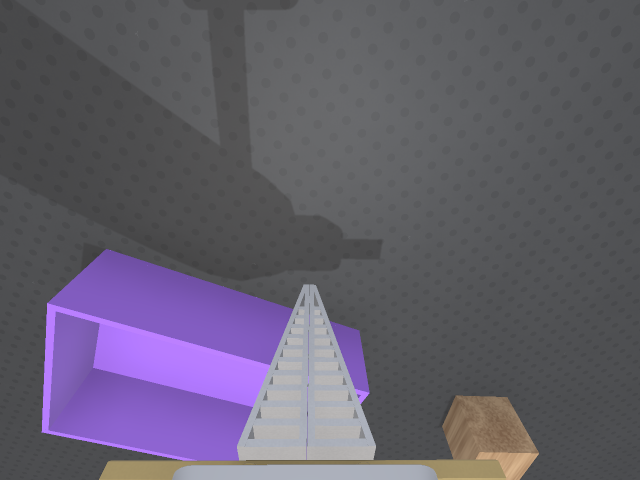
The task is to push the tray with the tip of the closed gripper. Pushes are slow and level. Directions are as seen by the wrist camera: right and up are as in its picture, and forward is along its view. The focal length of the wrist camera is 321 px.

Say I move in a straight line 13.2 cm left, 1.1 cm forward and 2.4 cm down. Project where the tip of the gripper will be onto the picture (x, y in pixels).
(94, 330)

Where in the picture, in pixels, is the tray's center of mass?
(214, 368)

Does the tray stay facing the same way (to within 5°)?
No.

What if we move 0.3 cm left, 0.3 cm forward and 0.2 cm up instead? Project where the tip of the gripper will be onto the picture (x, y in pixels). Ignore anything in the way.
(304, 289)

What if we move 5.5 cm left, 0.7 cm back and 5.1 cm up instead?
(209, 204)

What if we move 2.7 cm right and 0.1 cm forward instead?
(355, 293)

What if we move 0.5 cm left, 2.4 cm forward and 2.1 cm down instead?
(303, 320)

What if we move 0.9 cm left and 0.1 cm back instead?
(294, 294)

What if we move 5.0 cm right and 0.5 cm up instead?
(396, 285)

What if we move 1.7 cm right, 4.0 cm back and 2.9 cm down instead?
(345, 371)
